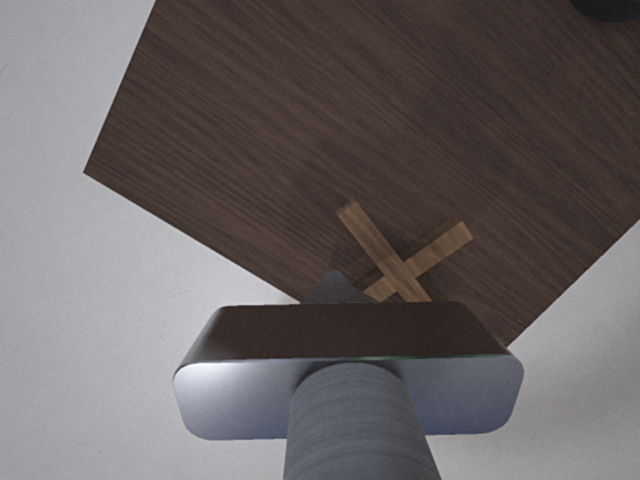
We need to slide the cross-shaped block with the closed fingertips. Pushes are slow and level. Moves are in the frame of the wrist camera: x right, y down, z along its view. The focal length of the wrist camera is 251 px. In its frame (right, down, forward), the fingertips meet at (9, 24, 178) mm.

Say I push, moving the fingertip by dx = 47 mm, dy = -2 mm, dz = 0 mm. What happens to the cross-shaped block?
It slides along with almost no turn.
